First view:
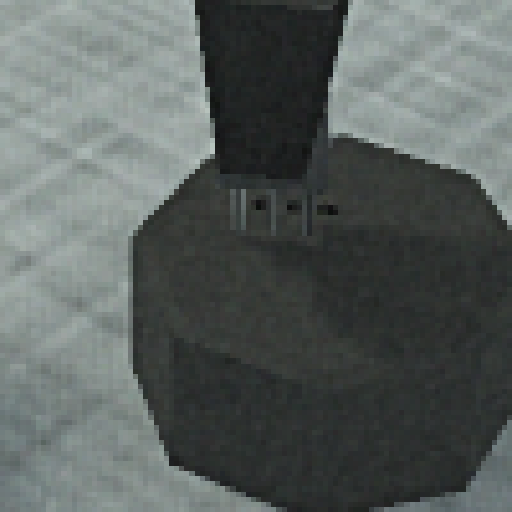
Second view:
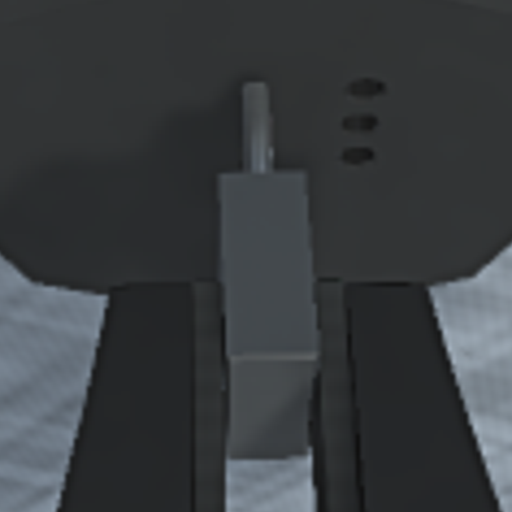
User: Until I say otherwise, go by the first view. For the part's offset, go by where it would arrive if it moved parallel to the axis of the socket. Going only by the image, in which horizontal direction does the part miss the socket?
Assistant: Leftward
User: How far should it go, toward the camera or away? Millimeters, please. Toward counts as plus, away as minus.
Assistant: -8.6 mm
